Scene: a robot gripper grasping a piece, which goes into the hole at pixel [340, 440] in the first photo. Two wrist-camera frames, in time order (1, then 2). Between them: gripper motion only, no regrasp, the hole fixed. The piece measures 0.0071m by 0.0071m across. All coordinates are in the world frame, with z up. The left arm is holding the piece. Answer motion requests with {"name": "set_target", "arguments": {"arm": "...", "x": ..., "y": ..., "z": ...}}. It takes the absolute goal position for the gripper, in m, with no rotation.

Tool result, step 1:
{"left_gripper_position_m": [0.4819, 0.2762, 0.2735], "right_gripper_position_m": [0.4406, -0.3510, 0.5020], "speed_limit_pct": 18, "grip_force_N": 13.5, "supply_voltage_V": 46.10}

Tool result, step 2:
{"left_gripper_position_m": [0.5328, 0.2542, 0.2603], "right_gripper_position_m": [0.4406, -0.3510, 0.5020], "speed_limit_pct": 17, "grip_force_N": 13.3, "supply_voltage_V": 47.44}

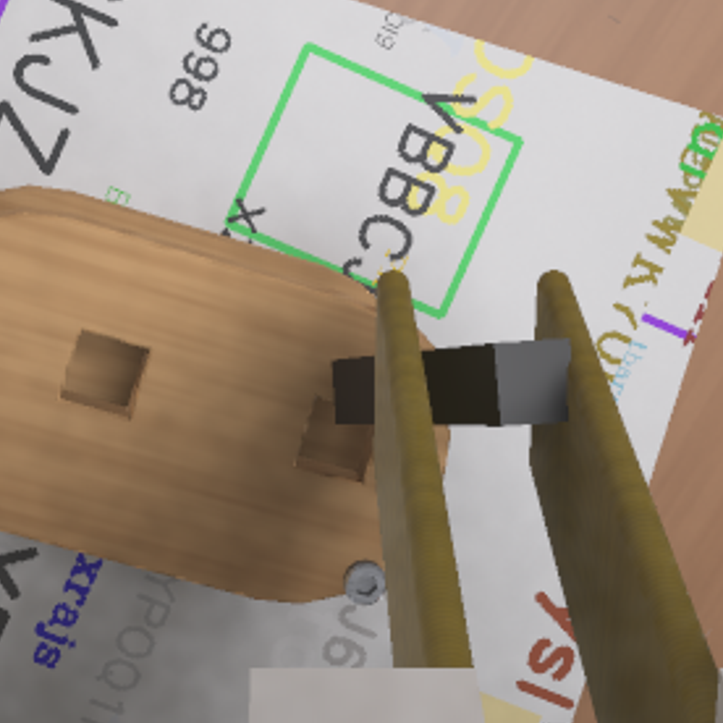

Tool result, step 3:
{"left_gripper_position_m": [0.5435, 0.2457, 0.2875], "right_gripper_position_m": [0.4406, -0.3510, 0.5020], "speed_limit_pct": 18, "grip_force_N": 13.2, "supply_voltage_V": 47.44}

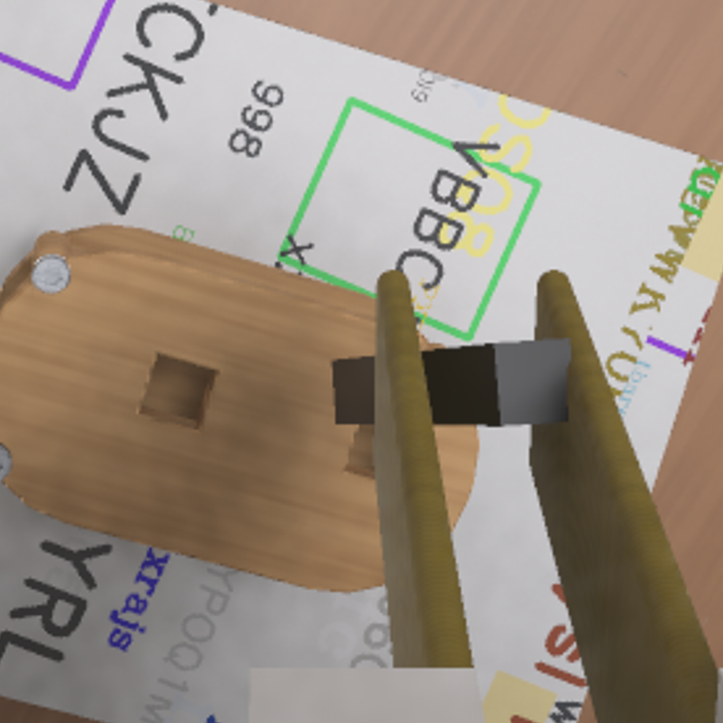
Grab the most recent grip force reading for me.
13.2 N
